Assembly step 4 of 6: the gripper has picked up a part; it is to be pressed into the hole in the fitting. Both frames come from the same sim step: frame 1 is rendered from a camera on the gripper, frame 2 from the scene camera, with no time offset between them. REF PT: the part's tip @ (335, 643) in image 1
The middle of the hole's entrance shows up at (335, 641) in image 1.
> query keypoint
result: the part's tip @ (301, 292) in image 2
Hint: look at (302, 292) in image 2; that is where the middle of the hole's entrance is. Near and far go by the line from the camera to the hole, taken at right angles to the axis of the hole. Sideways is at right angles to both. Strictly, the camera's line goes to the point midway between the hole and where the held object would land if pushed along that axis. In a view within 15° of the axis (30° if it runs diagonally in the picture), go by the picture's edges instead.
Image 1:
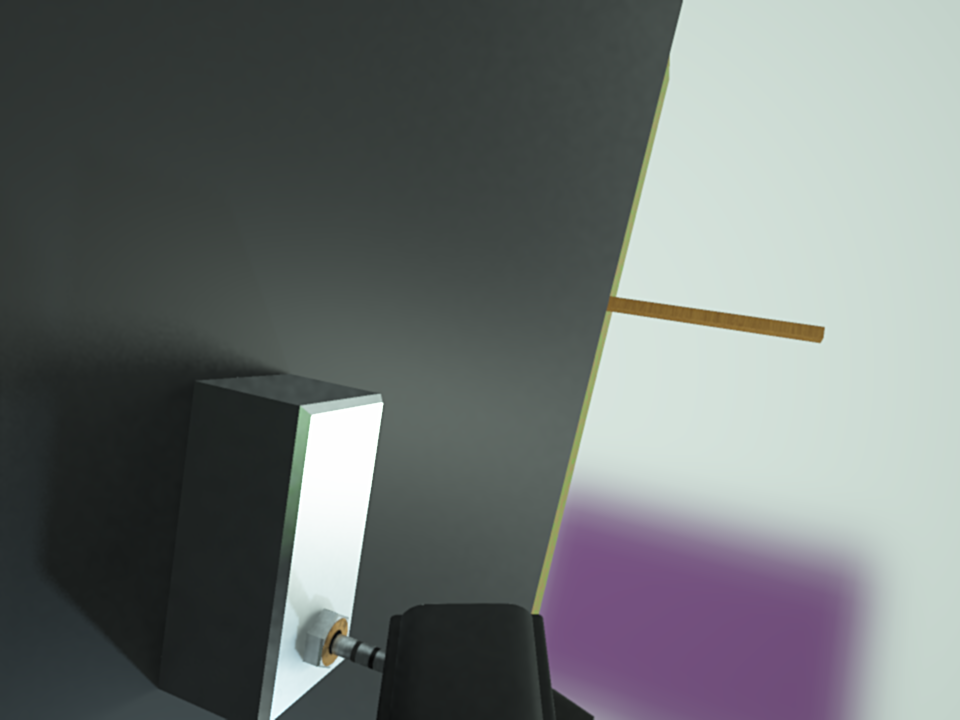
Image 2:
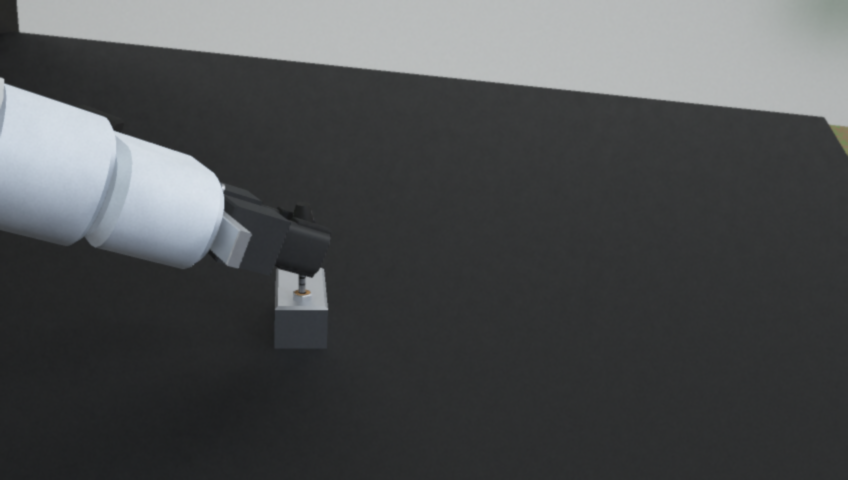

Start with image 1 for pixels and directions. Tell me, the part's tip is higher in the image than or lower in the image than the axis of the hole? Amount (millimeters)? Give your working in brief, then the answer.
Tip at (335, 643), hole at (335, 641)
Gap along the axis ≈ 0.2 mm
Pushed straight in, it lands at (334, 642)
Its miss has a component of 1.4 px toward the bottom of the picture
Scale that way ≈ 6.28 px/mm
Offset = 1.4 / 6.28 = 0.2 mm
So: lower, 0.2 mm
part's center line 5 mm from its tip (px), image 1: (359, 652)
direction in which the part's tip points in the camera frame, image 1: [-0.93, -0.18, 0.33]
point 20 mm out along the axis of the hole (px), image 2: (303, 254)
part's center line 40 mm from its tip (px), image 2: (302, 215)
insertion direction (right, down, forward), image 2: [-0.06, 0.94, 0.33]
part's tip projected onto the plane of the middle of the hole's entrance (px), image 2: (301, 292)
